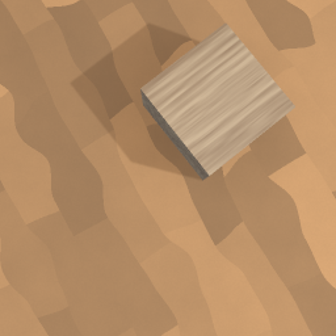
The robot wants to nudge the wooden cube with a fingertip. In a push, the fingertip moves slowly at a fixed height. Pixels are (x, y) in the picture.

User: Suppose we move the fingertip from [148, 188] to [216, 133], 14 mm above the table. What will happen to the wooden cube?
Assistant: It slides, and turns counterclockwise by about 30° (seen from above).
